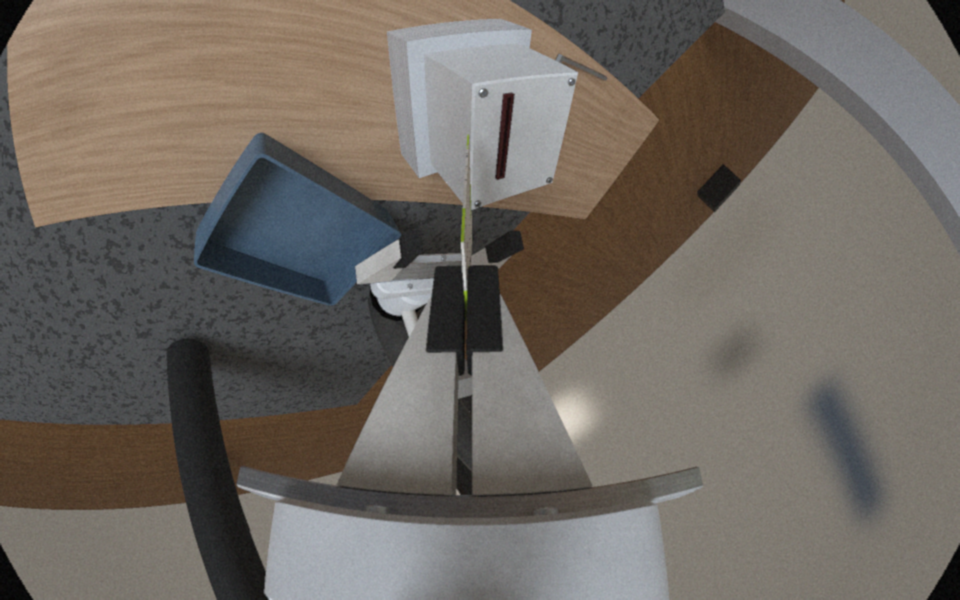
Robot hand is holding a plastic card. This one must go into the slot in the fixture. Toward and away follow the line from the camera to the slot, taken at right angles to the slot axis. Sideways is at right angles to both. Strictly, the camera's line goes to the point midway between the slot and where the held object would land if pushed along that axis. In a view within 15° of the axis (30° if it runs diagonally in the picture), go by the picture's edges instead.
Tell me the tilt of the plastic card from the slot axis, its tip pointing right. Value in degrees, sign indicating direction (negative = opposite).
15
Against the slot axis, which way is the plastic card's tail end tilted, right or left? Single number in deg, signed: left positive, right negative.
15
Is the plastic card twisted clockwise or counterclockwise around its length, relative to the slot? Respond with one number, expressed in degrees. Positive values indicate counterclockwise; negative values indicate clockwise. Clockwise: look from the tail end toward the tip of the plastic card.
0
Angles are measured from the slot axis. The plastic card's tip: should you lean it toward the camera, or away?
toward
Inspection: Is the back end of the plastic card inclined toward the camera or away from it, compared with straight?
The back end is inclined 28° toward the camera.
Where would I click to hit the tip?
[469, 182]
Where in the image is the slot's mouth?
[505, 140]
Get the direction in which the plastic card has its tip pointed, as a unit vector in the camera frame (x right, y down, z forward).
[-0.01, -0.74, 0.67]
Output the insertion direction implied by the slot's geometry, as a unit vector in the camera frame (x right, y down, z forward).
[-0.50, -0.75, 0.43]
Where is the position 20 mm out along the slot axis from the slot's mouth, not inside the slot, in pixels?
[525, 157]
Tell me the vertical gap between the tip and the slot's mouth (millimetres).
17 mm
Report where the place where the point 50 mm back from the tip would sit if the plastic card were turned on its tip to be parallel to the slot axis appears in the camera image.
[524, 246]
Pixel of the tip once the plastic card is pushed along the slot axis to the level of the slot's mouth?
[454, 165]
